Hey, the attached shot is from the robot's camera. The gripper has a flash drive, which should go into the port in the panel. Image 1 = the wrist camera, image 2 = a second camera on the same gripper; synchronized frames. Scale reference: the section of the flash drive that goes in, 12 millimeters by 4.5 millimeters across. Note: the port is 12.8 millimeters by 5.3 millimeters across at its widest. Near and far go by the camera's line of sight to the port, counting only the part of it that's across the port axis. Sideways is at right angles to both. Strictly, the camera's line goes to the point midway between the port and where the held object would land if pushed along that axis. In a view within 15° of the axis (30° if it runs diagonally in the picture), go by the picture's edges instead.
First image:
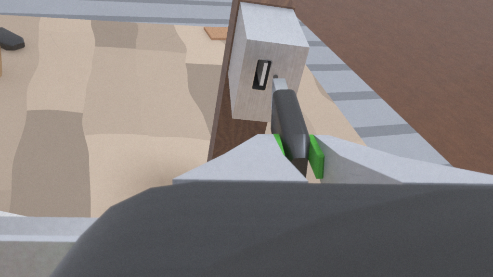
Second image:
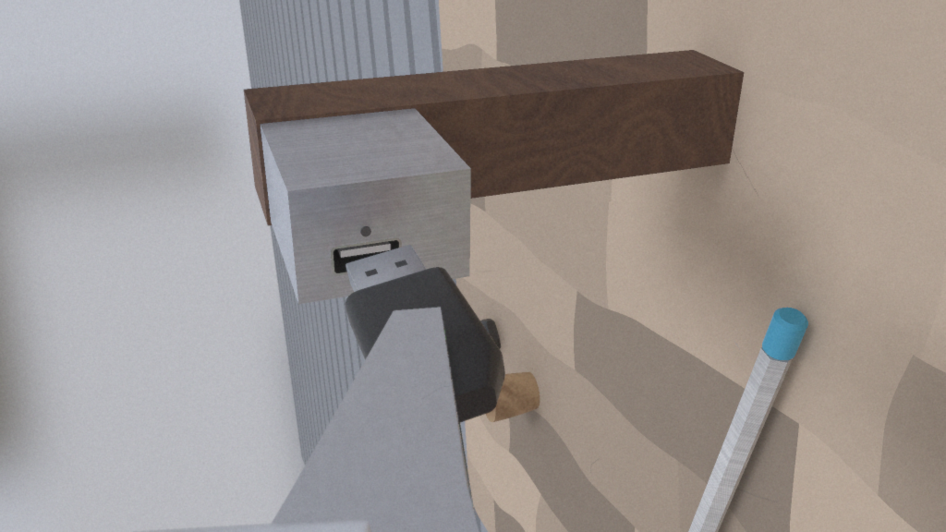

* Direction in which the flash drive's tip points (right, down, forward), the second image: [-0.33, -0.44, 0.83]
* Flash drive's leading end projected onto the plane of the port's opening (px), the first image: [273, 76]
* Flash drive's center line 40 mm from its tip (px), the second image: [451, 395]

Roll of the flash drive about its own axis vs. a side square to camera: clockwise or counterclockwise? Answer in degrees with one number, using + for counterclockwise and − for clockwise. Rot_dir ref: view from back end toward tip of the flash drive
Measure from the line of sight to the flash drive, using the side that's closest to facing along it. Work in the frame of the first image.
-15

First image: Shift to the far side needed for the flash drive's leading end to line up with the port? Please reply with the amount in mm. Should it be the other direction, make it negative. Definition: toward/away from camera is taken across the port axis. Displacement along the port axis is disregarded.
-1.7

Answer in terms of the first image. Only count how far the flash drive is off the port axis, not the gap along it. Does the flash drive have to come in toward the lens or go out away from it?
in
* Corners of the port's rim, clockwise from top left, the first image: [257, 59], [271, 60], [265, 90], [251, 89]
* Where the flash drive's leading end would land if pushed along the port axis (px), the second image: [364, 234]

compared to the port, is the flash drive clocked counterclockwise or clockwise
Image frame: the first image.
counterclockwise
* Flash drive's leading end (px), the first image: [277, 92]
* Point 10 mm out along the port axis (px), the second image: [379, 281]
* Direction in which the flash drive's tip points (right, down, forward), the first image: [-0.08, -0.59, 0.81]
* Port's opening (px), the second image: [366, 256]
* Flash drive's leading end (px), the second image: [380, 264]

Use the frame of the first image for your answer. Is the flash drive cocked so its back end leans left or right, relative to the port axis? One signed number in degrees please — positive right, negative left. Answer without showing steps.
0
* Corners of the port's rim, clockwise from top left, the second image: [332, 249], [398, 239], [399, 263], [334, 273]
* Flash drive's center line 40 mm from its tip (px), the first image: [296, 165]
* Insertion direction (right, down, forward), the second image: [-0.33, -0.44, 0.83]
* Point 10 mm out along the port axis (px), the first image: [264, 88]
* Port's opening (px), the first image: [261, 75]

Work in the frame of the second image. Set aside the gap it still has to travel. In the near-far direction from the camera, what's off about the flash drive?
It's too near the camera.
